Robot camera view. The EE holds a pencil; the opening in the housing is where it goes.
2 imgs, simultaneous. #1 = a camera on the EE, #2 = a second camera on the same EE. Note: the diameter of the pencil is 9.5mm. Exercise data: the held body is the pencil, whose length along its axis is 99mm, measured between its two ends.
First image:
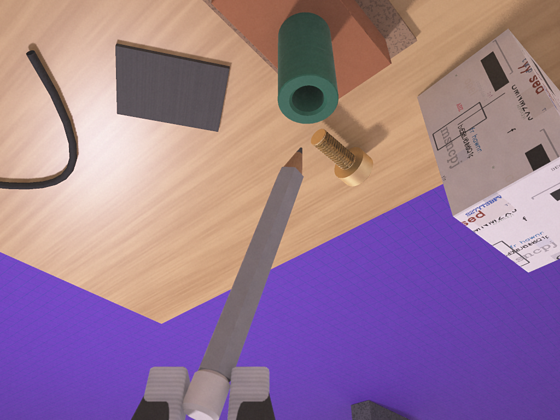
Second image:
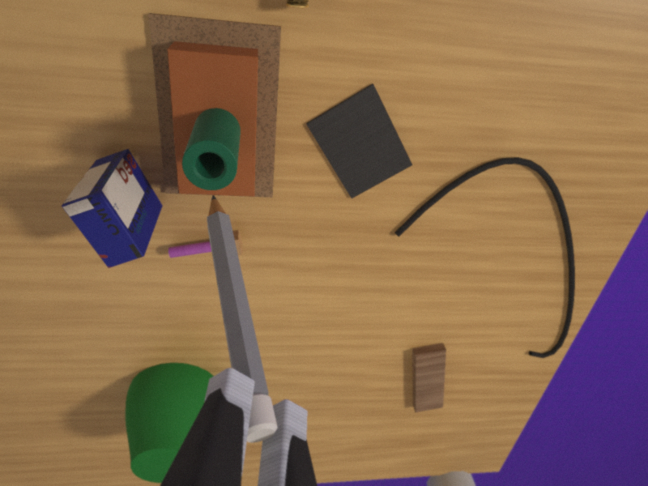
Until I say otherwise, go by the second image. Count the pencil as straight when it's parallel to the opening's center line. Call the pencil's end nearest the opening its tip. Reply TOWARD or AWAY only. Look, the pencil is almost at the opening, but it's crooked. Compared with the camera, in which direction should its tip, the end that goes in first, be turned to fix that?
AWAY

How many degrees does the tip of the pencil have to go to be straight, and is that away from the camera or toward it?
8.9°, away from the camera

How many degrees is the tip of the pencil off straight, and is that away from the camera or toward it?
8.9°, toward the camera

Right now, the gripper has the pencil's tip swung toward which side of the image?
Left

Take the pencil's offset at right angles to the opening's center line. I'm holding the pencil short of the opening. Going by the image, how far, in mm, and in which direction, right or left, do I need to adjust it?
3.8 mm, left

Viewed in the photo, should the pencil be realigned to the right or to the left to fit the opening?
Left

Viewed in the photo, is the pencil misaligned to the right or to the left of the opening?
Right
